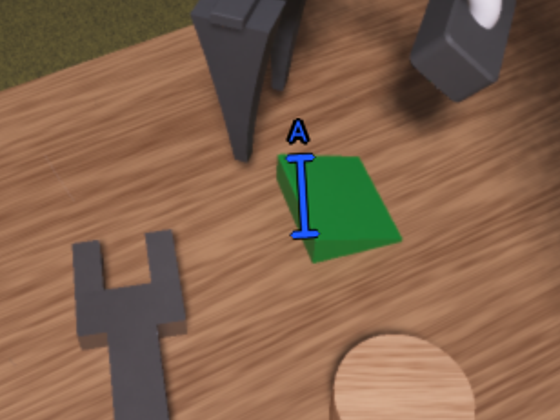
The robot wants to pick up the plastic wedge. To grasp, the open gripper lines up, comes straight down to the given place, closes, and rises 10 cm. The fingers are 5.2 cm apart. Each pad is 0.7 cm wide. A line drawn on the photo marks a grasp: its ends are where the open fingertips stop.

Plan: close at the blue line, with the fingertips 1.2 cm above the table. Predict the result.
A finger hits the plastic wedge on the way in.
